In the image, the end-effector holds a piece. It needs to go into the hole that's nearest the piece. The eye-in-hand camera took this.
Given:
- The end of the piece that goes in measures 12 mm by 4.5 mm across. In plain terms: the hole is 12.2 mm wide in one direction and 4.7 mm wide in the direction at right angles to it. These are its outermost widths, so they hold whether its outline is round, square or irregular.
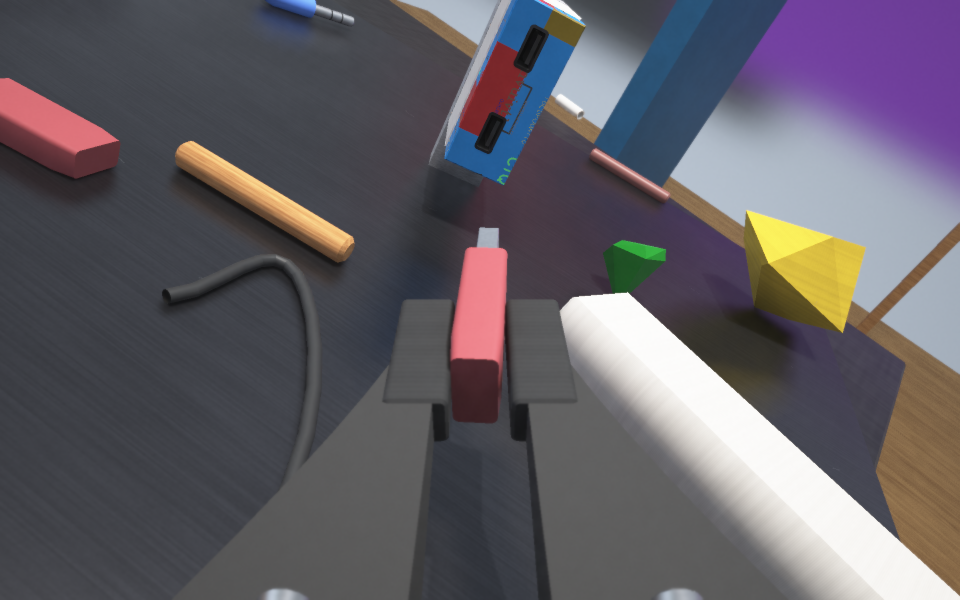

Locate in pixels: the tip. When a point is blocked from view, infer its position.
[488, 250]
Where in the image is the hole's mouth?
[490, 133]
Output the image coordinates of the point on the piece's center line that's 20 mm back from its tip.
[483, 301]
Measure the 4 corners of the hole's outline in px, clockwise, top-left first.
[491, 114], [504, 120], [488, 151], [476, 146]
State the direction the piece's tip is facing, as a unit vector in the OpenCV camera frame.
[0.06, -0.58, 0.81]
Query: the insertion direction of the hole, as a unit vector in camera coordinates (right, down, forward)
[0.00, -0.53, 0.85]
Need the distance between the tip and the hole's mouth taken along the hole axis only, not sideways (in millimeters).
84.6
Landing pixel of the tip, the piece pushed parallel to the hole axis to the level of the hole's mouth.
[485, 138]
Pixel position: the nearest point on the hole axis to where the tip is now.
[495, 243]
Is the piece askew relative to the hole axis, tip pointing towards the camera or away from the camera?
towards
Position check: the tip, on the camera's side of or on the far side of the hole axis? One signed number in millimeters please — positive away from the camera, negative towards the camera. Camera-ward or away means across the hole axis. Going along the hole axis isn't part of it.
1.6
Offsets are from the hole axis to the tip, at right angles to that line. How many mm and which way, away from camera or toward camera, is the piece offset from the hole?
1.6 mm away from the camera.
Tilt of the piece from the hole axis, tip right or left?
right
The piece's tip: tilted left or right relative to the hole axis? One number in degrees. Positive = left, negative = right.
-4
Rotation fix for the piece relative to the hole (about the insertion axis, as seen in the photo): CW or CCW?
CW
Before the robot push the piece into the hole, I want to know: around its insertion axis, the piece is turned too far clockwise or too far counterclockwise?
Too far counterclockwise
